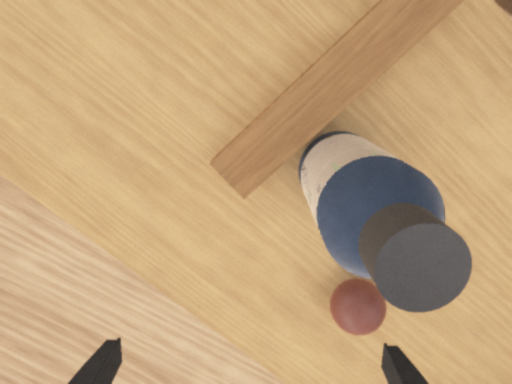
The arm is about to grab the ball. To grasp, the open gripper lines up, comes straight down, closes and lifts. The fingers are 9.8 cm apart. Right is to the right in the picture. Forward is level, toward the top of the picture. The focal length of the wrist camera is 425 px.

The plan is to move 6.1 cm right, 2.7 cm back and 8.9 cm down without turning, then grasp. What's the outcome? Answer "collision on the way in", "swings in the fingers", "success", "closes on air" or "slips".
success

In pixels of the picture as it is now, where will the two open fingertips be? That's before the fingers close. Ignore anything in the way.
[273, 296] and [438, 300]

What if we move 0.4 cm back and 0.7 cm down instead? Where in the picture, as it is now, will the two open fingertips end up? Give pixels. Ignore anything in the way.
[127, 346] and [376, 351]

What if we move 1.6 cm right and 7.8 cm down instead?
[193, 262] and [370, 266]

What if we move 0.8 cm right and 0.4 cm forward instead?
[142, 340] and [404, 346]

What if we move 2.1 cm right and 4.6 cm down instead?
[195, 289] and [398, 294]

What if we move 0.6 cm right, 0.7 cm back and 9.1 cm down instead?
[180, 264] and [347, 267]
